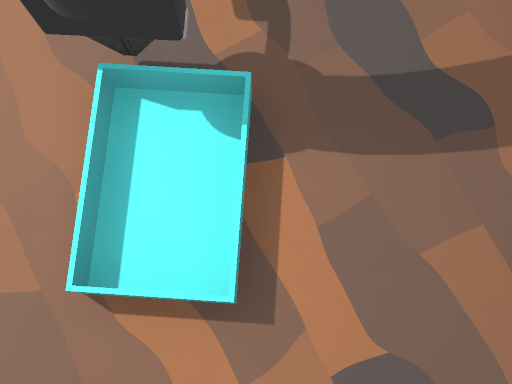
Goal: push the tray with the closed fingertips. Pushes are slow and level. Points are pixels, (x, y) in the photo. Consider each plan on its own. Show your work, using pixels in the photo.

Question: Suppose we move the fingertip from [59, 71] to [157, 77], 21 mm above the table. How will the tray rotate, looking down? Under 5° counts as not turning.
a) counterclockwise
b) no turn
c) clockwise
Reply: Center of mass: [168, 185]
Looking along the push, its line passes 86 mm left of the center of mass.
Pushing on the left turns it clockwise.
Answer: c

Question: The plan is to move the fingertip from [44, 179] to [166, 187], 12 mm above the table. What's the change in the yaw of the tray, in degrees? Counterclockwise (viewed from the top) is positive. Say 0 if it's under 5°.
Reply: Center of mass: [168, 185]
Looking along the push, its line passes 2 mm right of the center of mass.
That leaves almost no lever to turn it.
Answer: 0

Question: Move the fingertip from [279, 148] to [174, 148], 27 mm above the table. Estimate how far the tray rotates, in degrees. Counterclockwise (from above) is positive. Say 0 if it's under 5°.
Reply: Center of mass: [168, 185]
Looking along the push, its line passes 25 mm right of the center of mass.
Pushing on the right turns it counterclockwise.
Answer: 21
